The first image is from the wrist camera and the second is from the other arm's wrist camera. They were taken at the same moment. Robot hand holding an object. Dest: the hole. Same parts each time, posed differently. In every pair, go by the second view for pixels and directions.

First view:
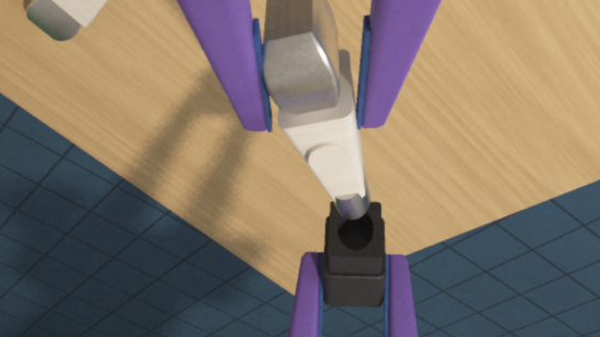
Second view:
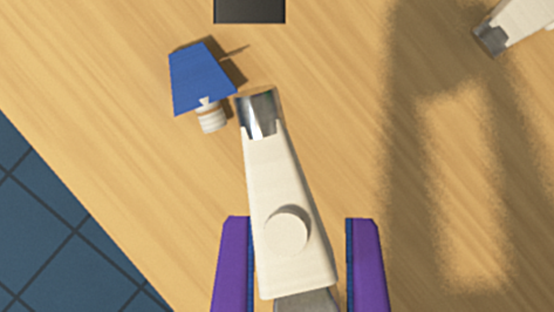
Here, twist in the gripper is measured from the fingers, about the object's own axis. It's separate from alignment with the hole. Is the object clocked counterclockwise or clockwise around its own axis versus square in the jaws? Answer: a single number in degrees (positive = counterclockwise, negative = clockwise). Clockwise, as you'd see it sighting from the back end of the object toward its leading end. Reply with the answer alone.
-1.0
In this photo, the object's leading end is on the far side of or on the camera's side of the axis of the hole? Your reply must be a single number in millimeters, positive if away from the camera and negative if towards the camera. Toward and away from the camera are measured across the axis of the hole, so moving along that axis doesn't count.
-2.4
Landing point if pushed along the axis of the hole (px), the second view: (254, 20)

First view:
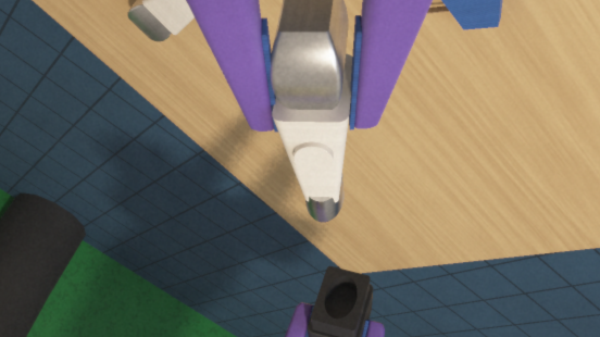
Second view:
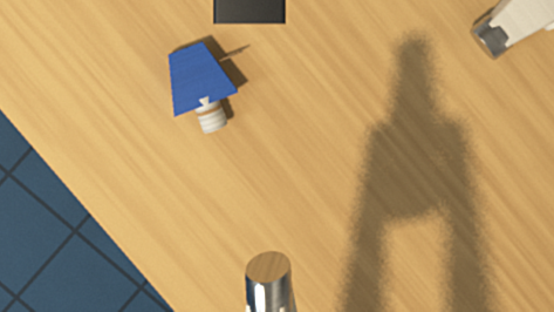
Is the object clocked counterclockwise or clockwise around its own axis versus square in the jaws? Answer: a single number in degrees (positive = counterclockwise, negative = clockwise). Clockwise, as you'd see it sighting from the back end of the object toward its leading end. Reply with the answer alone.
-6.6
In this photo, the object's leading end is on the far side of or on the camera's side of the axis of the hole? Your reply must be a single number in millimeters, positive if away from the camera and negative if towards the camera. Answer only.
-1.4
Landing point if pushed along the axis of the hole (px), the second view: (268, 20)

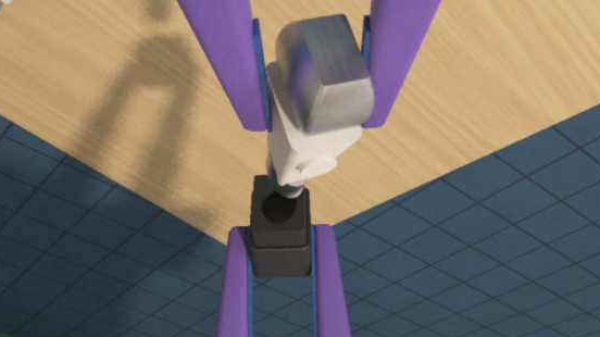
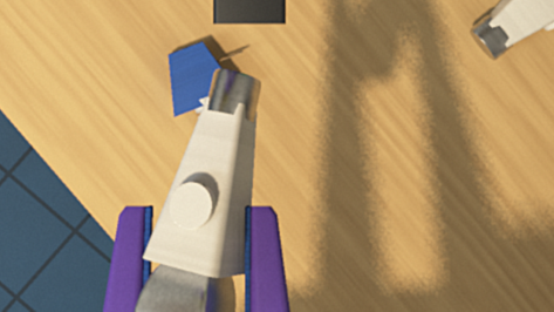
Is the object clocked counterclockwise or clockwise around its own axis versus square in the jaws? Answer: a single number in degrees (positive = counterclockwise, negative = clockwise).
16.8
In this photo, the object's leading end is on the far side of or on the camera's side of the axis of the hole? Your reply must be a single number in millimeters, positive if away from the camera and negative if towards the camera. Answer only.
0.0
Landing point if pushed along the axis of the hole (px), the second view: (238, 19)

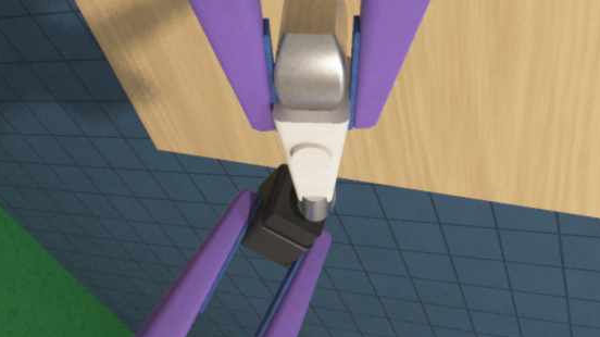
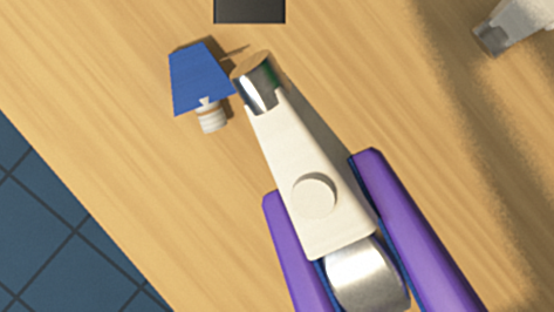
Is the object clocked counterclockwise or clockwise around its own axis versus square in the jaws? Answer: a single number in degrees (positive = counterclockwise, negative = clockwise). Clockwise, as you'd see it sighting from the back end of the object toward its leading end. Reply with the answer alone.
-4.3
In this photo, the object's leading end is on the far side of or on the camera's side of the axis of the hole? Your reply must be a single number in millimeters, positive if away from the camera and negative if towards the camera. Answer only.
-6.1
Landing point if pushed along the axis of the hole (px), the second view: (249, 22)

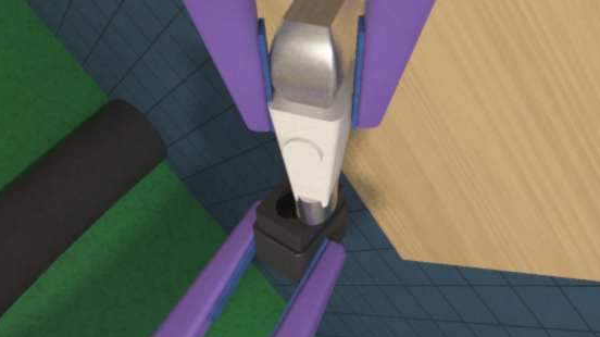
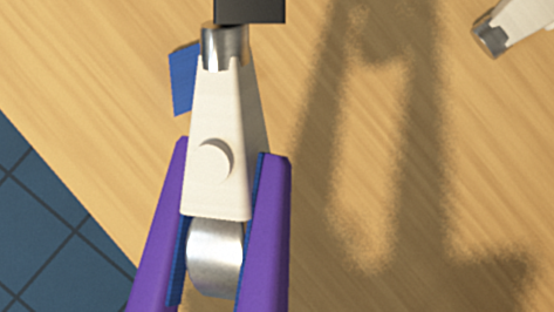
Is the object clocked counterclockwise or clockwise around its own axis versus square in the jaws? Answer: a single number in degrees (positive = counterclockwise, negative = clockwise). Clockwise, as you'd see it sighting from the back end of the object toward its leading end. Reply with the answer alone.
-18.9
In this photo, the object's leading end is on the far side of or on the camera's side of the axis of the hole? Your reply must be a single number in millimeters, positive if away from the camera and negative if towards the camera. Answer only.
0.6
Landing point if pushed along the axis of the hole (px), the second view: (224, 19)

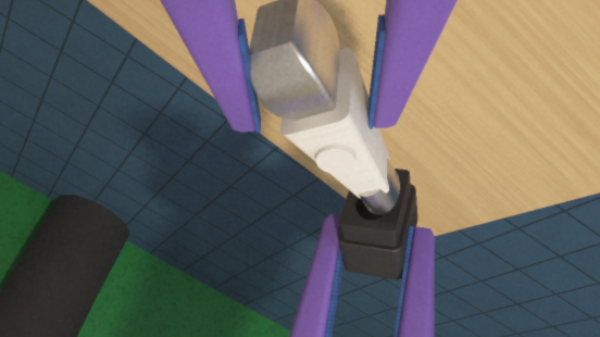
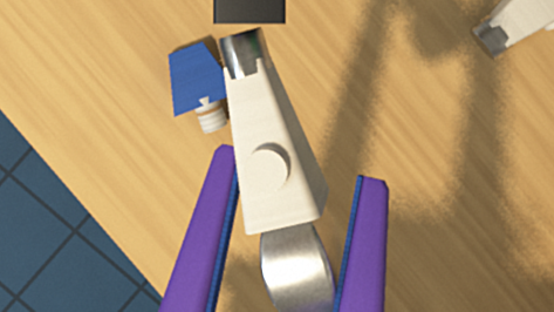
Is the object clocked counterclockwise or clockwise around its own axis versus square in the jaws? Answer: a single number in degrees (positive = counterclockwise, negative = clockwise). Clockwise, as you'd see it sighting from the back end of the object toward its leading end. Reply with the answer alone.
-6.6
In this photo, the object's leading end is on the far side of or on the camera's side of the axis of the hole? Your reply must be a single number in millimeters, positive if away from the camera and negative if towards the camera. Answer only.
-0.1
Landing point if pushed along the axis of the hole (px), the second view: (238, 19)
